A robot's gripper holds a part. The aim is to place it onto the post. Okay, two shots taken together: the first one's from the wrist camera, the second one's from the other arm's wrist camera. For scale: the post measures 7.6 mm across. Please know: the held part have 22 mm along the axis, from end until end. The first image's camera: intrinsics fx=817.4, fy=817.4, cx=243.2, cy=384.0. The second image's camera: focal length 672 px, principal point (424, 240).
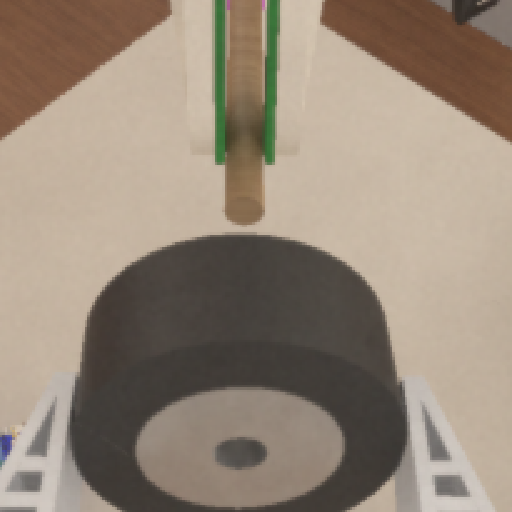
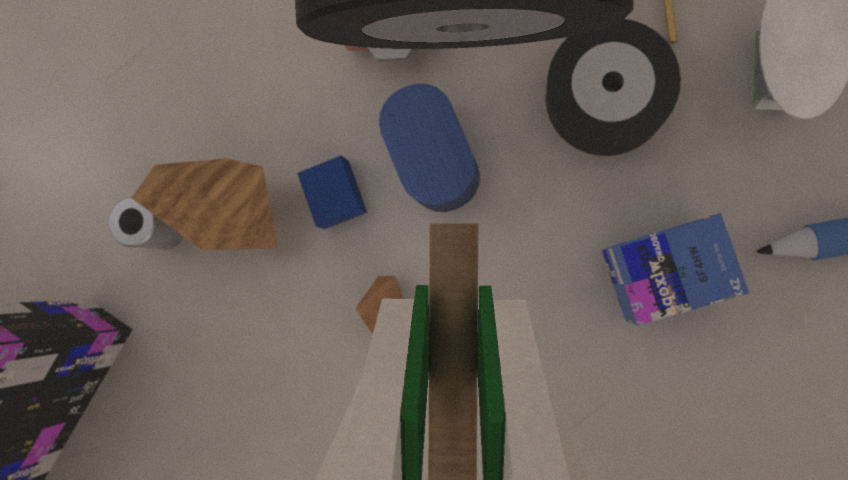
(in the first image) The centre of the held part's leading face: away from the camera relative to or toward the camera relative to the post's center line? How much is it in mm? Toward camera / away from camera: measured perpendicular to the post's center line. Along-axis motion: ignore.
away, 1 mm

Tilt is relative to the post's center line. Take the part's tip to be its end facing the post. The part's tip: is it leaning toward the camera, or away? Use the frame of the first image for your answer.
away

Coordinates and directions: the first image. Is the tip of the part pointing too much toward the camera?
No

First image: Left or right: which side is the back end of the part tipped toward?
Right
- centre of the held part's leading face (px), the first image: (236, 346)
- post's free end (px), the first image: (244, 211)
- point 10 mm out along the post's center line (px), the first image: (243, 252)
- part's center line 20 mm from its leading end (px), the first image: (240, 443)
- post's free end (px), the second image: (454, 223)
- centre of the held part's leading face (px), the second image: (462, 28)
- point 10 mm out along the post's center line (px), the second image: (454, 158)
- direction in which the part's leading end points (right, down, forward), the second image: [0.04, 0.99, 0.15]
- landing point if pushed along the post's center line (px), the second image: (461, 223)
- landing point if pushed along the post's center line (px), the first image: (238, 213)

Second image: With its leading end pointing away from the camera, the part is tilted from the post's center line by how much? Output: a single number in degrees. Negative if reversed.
8

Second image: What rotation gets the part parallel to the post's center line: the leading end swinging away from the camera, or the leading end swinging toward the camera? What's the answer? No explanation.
toward
